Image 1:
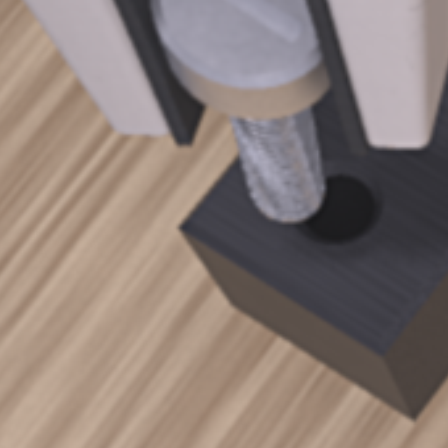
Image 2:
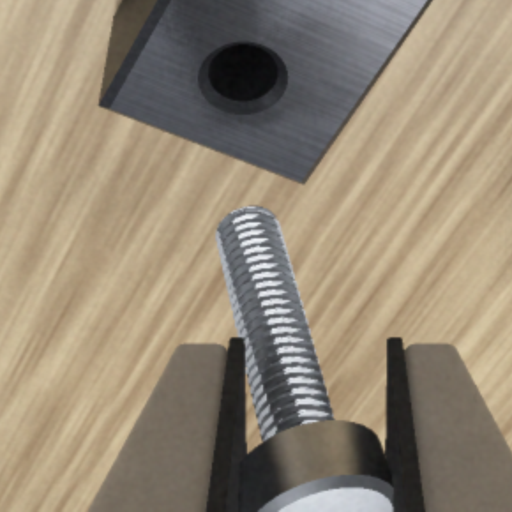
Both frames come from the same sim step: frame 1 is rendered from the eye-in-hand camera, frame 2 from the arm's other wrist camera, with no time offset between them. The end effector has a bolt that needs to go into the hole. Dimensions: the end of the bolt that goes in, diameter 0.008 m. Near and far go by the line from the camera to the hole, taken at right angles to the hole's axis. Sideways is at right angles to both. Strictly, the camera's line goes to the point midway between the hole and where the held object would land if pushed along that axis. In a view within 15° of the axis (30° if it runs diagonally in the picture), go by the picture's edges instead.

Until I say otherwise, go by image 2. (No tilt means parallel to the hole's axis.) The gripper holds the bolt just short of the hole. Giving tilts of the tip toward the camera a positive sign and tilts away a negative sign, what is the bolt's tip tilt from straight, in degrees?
+5°

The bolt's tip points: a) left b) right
a

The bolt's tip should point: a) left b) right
b

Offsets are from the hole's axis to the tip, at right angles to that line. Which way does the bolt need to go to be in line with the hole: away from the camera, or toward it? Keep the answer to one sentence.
It needs to go toward the camera.
